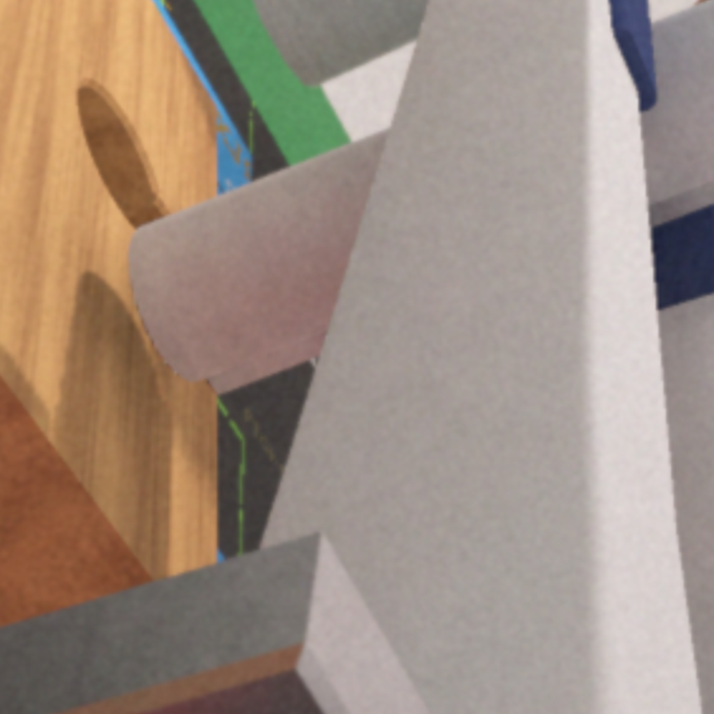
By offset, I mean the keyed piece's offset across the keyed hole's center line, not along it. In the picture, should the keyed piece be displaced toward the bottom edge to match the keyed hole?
No

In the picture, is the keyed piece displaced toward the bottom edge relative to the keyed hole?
Yes

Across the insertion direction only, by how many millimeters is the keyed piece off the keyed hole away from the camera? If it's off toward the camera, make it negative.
-21.9 mm

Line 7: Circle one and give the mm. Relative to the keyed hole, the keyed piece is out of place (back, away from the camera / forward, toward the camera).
Forward, toward the camera, 21.9 mm

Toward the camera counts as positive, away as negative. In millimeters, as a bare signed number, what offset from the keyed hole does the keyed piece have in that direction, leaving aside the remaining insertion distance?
21.9

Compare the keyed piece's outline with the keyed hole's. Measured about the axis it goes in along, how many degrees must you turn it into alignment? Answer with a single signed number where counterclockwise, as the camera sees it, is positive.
+2.4 degrees

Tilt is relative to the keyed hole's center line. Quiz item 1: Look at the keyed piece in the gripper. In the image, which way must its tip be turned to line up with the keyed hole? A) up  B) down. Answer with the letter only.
B

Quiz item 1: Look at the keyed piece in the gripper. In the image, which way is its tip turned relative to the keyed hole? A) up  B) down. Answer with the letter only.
A

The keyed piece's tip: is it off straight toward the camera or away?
Away, by 3.8°.

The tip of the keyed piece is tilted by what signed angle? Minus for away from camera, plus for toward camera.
-3.8°

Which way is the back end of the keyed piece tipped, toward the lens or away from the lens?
Toward the lens
